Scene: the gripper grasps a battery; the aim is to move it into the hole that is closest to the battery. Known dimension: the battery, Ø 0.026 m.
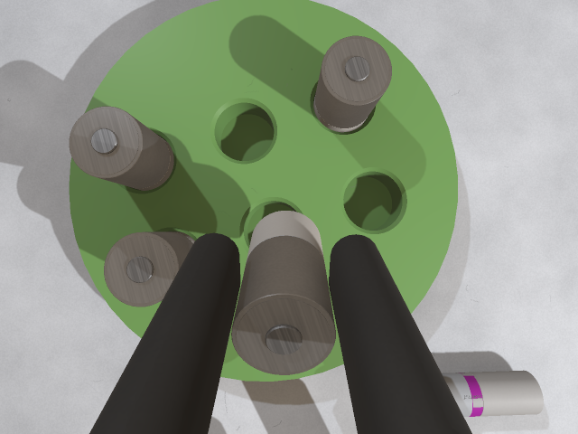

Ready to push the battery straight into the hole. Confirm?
Not yet. Swing the battery's rear end 27 degrees up in the image, pivoting on its leading end. Move the battery 5.6 mm left and 4.2 mm up in the image. Then push it straight in.

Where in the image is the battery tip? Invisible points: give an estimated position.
(286, 241)

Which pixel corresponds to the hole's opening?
(273, 230)

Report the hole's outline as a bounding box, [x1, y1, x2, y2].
[243, 200, 303, 261]

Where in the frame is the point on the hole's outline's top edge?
(273, 200)

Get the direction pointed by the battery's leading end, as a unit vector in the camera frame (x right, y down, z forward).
[-0.01, -0.40, 0.92]

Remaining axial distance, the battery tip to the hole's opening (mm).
Unclear when looking along the axis: probably 21 to 38 mm. A look from the side would settle it.

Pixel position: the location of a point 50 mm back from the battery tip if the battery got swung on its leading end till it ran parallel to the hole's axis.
(285, 247)

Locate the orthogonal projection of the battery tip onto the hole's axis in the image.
(271, 230)

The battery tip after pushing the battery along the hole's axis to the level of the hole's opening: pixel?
(286, 240)

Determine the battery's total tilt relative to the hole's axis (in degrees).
27 degrees
